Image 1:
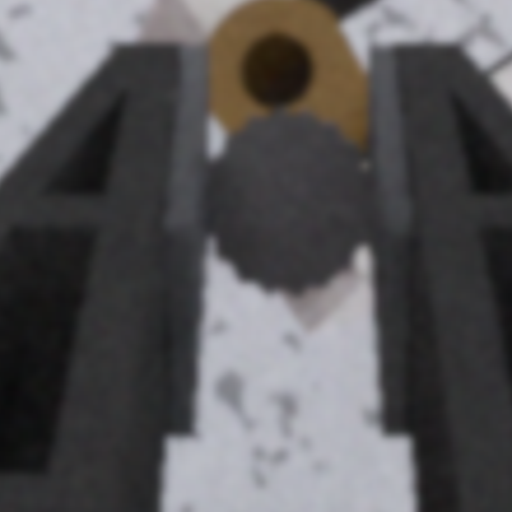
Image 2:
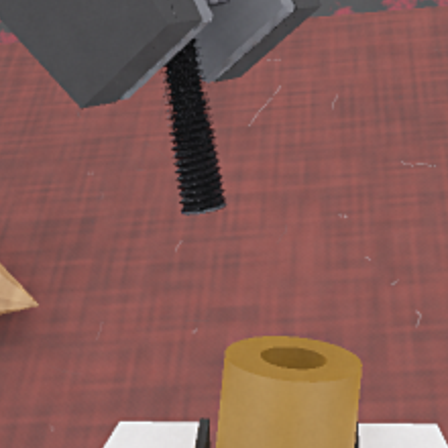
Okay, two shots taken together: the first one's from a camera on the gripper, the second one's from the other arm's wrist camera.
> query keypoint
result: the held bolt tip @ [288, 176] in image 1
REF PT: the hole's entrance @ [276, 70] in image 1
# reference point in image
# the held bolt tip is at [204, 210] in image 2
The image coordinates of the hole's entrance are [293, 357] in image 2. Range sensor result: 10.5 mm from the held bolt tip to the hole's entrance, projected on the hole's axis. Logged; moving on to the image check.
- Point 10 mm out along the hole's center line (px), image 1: [254, 40]
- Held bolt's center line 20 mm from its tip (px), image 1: [288, 202]
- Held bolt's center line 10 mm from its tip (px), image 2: [185, 92]
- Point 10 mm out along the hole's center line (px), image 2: [305, 233]
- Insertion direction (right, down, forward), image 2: [-0.10, 0.99, -0.03]
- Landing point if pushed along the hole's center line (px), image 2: [191, 336]
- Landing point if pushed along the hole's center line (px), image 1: [310, 200]
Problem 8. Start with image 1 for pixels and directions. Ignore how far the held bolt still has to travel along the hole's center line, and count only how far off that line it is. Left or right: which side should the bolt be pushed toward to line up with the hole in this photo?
left
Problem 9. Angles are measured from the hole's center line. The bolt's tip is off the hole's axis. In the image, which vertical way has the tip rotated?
Up
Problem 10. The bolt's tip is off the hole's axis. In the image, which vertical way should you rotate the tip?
Down
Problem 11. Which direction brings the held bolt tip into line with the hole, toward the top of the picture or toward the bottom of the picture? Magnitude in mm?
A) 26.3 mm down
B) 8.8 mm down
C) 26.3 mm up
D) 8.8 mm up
D
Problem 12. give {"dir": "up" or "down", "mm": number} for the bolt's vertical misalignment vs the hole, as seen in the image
{"dir": "down", "mm": 8.8}
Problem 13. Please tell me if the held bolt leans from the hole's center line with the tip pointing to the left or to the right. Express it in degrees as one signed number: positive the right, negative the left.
-8
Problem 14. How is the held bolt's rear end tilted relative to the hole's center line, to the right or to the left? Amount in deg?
Right, 8 deg
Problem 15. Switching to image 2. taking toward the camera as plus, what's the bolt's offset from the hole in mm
-3.3 mm
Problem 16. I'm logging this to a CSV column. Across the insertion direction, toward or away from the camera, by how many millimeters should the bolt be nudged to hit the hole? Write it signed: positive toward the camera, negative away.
3.3
